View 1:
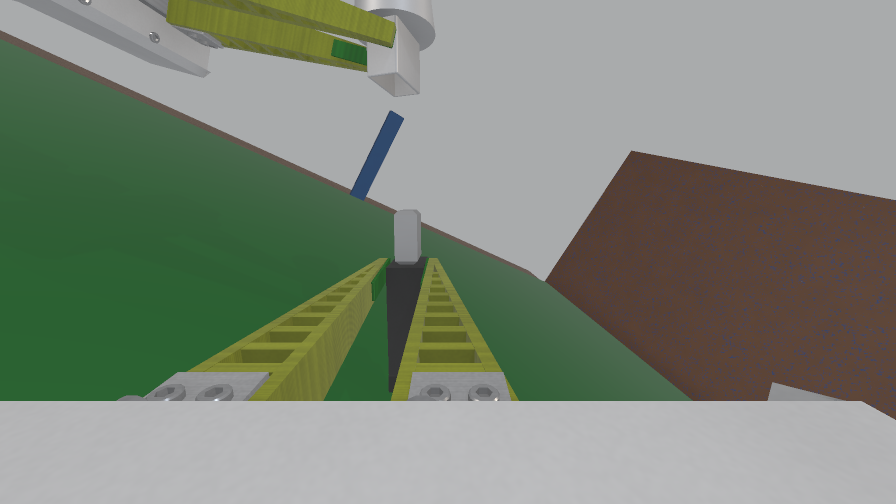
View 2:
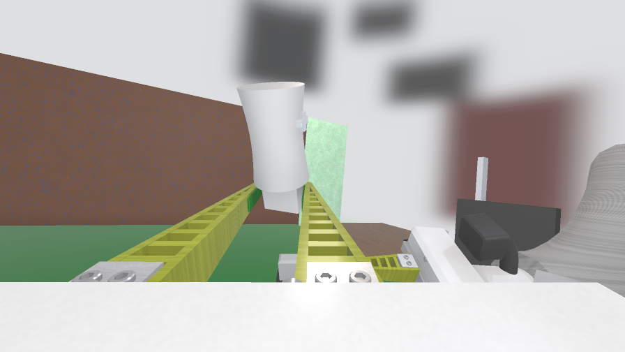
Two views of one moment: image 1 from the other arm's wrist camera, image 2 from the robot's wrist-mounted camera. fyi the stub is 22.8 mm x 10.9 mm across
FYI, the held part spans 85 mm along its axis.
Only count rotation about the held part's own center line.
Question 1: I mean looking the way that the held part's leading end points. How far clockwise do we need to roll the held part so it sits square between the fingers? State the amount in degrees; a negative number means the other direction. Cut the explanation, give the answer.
-18
